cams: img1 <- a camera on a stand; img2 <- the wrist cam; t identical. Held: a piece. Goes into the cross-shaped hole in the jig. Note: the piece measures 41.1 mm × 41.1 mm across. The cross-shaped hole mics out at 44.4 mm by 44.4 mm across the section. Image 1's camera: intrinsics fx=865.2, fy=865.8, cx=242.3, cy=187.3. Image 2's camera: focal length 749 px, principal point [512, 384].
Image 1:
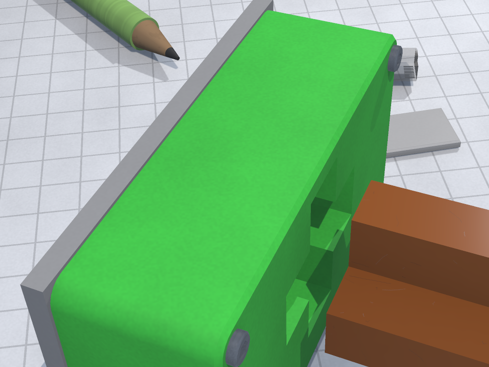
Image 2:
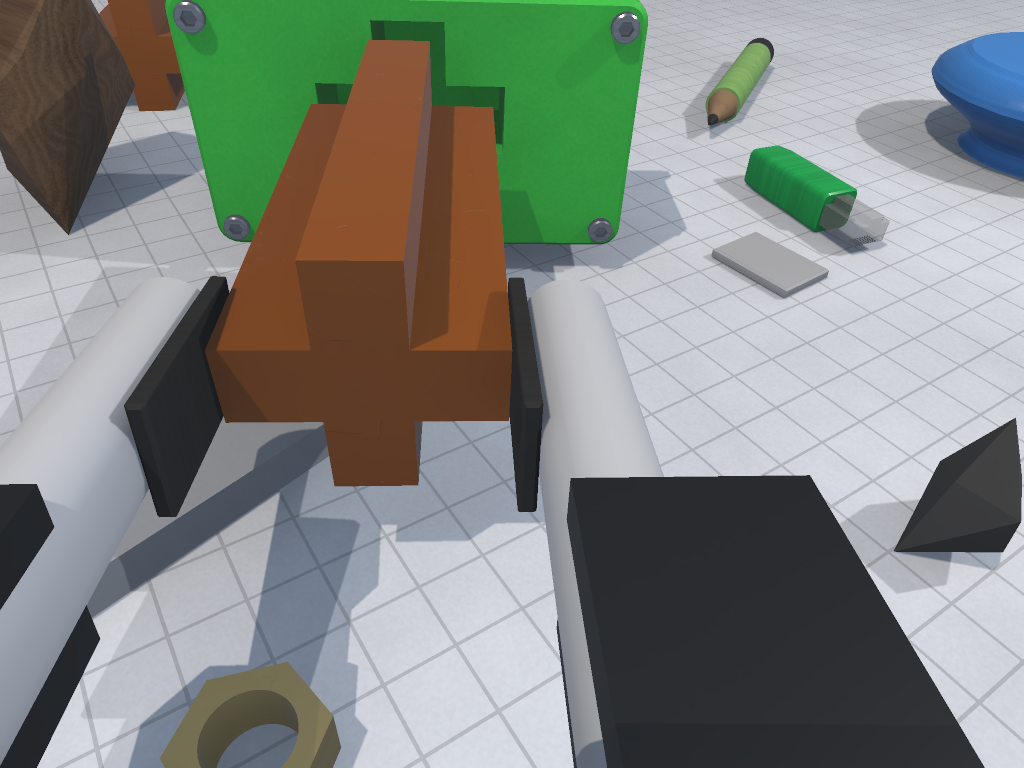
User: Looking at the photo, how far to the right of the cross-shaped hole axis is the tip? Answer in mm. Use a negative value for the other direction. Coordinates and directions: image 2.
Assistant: -1.4
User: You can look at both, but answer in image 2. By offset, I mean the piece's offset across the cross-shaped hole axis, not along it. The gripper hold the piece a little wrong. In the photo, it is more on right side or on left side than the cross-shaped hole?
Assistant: Left side
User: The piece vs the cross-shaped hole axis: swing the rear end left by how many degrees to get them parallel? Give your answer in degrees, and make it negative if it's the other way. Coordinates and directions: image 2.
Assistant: 0
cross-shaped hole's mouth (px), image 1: [322, 251]
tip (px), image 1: [356, 265]
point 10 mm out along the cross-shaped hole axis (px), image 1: [363, 263]
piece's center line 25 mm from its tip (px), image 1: [467, 297]
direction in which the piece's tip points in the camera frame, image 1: [-0.91, -0.25, 0.32]
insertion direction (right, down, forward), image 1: [-0.91, -0.25, 0.32]
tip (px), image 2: [404, 133]
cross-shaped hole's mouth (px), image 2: [412, 119]
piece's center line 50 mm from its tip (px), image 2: [387, 241]
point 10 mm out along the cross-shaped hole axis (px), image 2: [410, 136]
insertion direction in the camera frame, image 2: [-0.05, -0.65, 0.76]
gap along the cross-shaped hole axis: 8.8 mm
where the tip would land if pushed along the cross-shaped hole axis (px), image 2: [406, 119]
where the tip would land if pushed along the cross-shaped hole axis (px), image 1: [320, 255]
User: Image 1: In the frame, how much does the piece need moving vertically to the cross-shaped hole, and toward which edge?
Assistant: 1.0 mm, toward the top edge
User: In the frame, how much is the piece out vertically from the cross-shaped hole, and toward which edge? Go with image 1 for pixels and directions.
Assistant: 1.0 mm, toward the bottom edge
